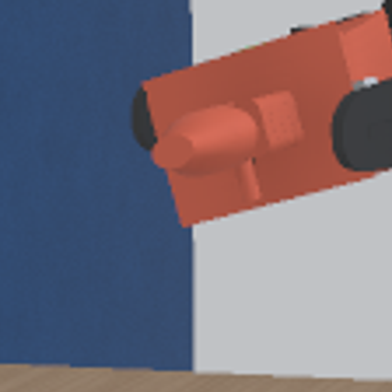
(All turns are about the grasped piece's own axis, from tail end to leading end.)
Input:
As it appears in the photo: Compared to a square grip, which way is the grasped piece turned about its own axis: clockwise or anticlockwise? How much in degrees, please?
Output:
anticlockwise, 15°

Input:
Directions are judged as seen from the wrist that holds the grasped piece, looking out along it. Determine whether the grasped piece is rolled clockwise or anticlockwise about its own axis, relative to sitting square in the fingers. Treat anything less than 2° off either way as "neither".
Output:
clockwise
